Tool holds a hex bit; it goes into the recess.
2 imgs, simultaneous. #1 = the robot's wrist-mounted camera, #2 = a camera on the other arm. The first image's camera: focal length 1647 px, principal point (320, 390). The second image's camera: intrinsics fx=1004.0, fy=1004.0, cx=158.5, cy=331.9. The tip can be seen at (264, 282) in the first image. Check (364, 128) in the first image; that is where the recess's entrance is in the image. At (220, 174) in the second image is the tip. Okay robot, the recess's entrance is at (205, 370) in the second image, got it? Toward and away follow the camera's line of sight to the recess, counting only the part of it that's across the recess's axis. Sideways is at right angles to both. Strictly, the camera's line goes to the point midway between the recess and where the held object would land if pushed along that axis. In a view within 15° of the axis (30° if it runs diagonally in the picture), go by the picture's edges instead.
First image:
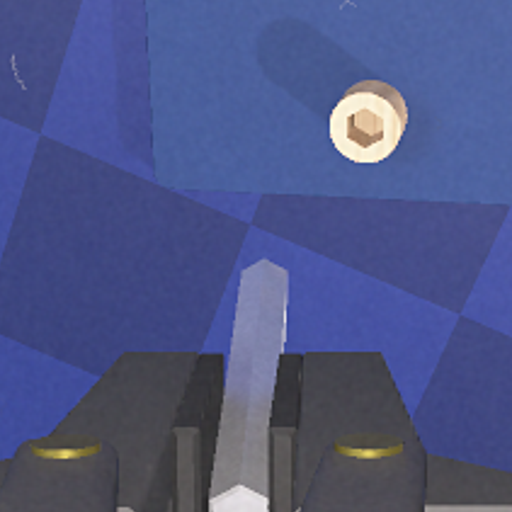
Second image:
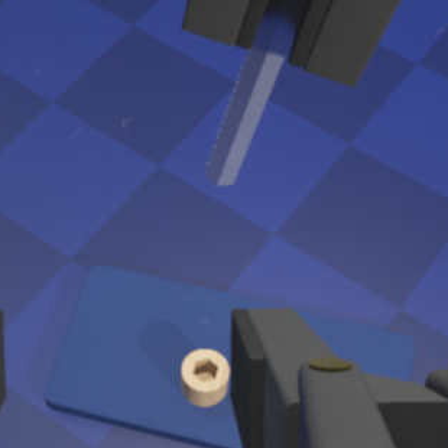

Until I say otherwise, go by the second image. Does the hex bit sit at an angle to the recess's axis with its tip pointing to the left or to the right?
left
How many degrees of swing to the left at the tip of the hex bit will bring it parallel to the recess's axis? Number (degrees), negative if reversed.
-10
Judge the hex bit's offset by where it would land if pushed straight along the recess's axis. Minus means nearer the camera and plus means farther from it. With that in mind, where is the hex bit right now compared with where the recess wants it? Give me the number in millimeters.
+1.4 mm
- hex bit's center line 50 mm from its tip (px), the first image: (245, 469)
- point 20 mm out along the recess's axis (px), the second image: (209, 328)
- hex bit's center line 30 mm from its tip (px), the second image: (267, 50)
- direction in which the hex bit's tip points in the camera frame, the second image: [-0.18, 0.47, 0.87]
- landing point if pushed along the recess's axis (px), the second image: (202, 364)
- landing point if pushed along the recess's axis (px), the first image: (359, 120)
